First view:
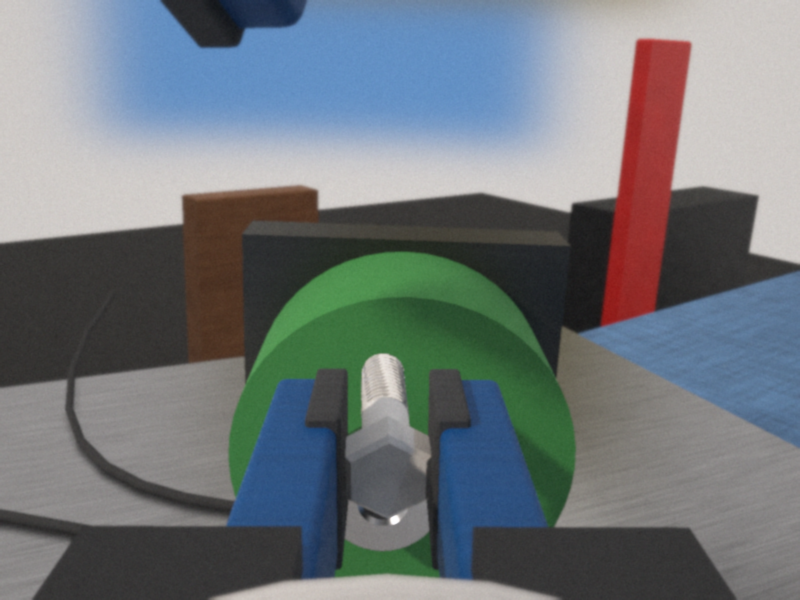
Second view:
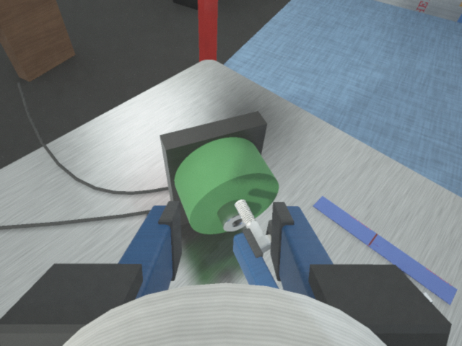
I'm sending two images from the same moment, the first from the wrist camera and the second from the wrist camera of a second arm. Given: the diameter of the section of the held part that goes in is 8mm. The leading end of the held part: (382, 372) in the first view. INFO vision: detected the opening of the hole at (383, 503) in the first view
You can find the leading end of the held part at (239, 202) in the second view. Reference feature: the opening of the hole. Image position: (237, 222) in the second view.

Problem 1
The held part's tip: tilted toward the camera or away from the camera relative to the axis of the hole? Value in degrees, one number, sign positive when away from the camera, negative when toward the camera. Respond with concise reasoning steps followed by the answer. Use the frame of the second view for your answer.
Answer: Tip at (239, 202)
30 mm back along its center line: (260, 241)
If it were straight, that would be at (259, 240)
The difference has a component of 1.2 px away from the camera
At about 0.59 px/mm, that's 1.2 / 0.59 = 2.0 mm
Its tail end leans asin(2.0 / 30) = 4° that way, so its tip points toward the camera
=> -4
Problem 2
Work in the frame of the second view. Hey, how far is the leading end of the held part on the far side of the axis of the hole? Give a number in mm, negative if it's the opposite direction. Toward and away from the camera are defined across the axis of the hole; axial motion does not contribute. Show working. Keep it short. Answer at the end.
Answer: The second view: tip at (239, 202), hole at (237, 222)
The first view: tip at (382, 372), hole at (383, 503)
Let g be the gap along the axis, d the offset away from the second view's camera, and s the offset to the right in the second view
s ≈ 7.7 mm
In the second view it looks -11.4 mm out along the axis: 0.9 g + 0.43 d - 0.01 s = -11.4
In the first view it looks -23.8 mm out along the axis: 0.53 g + 0.81 d - 0.25 s = -23.8
Solving: g = 0.5 mm, d = -27.3 mm
=> -27.3
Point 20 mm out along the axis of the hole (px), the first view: (381, 565)
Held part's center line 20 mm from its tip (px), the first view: (385, 425)
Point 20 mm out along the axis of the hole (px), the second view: (249, 245)
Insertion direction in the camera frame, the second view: [-0.39, -0.73, 0.56]
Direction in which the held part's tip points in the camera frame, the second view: [-0.42, -0.76, 0.50]
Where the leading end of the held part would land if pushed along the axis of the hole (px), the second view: (239, 202)
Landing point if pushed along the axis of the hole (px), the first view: (382, 371)
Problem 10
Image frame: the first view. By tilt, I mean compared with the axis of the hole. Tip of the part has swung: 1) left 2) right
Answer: 1
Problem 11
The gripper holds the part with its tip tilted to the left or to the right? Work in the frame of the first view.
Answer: The tip is tilted to the left.
